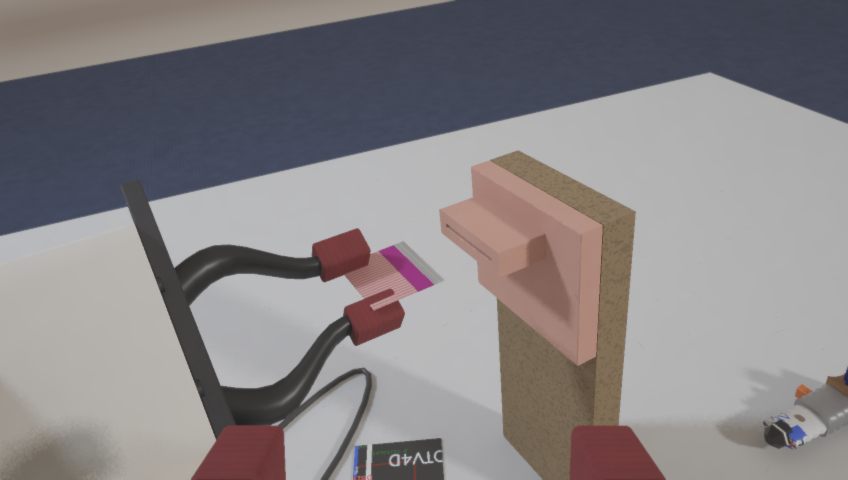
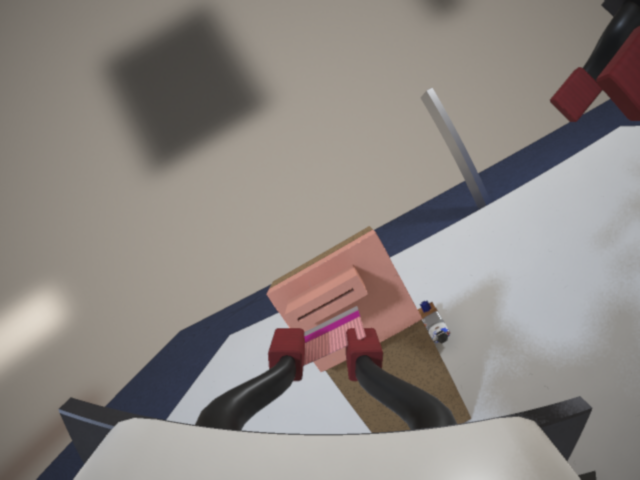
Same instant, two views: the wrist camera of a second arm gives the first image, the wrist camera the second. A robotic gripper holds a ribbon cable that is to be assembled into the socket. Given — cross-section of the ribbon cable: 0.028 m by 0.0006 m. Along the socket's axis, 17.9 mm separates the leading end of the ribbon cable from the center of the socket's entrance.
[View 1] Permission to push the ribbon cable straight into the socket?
Yes. It's lined up and straight, so guide it straight in.
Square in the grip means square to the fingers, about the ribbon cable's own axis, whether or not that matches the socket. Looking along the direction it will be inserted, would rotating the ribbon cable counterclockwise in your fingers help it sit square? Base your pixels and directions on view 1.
No
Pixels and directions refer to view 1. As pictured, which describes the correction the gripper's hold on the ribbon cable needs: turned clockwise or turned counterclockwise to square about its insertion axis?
It needs to be turned clockwise.
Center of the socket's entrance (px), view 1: (467, 242)
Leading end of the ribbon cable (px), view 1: (423, 260)
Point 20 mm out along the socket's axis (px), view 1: (417, 261)
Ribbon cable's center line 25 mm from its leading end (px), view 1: (356, 286)
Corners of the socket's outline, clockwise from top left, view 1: (446, 224), (490, 258), (491, 262), (446, 227)
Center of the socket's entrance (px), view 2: (325, 305)
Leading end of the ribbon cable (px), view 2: (325, 322)
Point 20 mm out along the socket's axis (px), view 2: (325, 323)
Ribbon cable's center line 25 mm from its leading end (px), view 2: (326, 354)
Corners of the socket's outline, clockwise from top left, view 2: (297, 318), (352, 288), (354, 290), (298, 321)
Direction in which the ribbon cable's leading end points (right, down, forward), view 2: [-0.01, -0.18, 0.98]
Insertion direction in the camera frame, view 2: [0.00, -0.17, 0.99]
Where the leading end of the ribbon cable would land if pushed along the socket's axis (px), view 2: (325, 305)
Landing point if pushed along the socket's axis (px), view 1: (467, 242)
